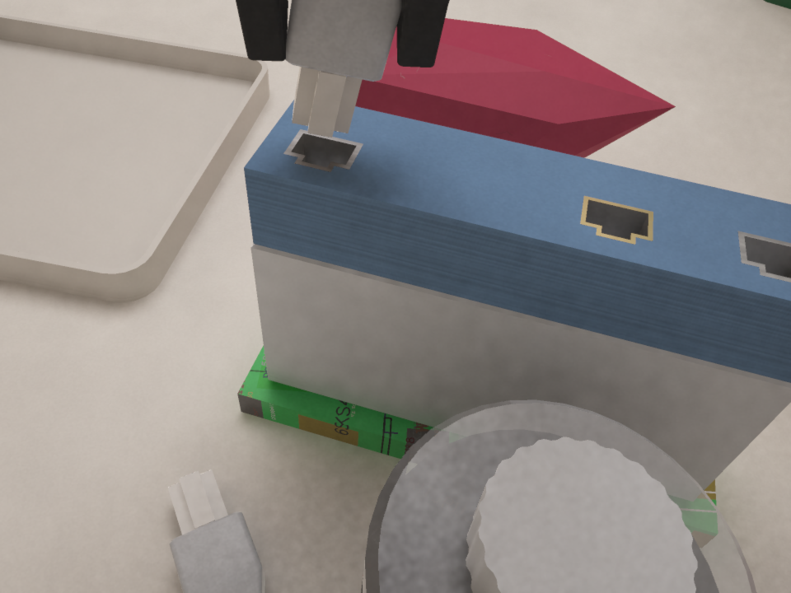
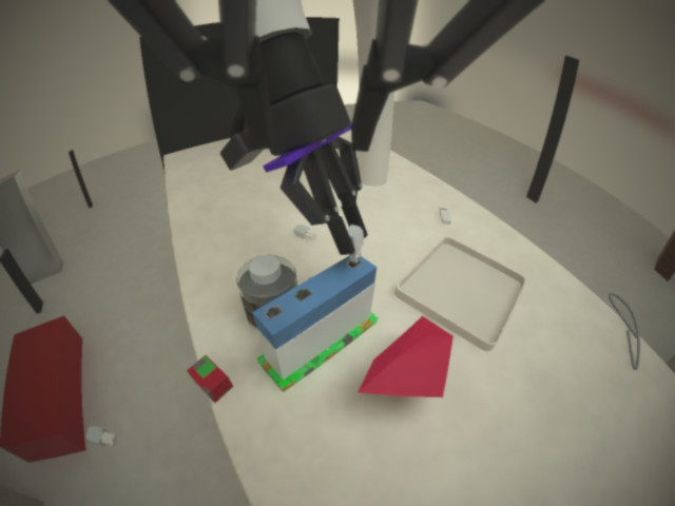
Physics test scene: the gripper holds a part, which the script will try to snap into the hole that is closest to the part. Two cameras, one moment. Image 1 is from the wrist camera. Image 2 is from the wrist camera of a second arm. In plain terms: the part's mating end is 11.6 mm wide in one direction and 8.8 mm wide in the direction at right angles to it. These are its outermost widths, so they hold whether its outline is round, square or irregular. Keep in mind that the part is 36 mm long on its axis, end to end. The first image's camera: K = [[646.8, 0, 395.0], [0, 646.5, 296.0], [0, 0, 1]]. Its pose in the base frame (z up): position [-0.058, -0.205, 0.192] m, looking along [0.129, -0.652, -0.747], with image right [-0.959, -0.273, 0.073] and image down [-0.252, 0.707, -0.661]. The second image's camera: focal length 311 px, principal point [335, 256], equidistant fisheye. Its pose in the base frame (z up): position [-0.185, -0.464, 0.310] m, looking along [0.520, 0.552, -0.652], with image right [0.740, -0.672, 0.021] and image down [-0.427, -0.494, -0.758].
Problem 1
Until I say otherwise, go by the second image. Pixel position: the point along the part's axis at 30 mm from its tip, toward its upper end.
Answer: [353, 235]

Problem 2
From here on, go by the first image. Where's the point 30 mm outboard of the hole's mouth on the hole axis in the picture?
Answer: [322, 10]

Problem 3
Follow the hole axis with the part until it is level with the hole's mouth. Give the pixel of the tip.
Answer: [321, 146]

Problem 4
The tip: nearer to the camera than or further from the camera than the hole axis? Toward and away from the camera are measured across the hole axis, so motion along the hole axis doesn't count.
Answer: further

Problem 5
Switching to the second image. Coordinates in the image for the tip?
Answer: [356, 258]

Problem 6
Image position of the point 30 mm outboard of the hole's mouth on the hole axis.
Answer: [356, 238]

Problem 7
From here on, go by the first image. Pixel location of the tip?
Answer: [320, 118]

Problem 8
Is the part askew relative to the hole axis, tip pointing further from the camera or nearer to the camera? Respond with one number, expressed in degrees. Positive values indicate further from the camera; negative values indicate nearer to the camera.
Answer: +5

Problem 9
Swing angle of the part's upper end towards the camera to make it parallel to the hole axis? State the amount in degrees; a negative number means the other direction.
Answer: -5

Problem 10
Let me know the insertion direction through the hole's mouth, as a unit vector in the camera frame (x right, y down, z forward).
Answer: [-0.07, 0.66, 0.75]

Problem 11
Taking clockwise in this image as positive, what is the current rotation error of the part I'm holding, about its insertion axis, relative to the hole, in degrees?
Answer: -19°

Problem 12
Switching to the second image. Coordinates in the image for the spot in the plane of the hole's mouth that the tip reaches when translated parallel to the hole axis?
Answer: [355, 263]

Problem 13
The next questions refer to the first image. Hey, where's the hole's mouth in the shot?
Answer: [324, 148]

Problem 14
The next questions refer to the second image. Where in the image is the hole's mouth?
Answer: [354, 263]

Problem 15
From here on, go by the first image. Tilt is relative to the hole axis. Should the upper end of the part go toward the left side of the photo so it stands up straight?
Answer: Yes

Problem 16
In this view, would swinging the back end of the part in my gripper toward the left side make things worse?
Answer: No

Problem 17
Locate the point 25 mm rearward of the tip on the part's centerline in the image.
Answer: [344, 7]

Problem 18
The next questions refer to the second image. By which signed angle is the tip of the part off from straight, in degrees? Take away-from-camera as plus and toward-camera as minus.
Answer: +8°

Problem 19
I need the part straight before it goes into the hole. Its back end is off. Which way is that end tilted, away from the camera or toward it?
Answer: Toward the camera.
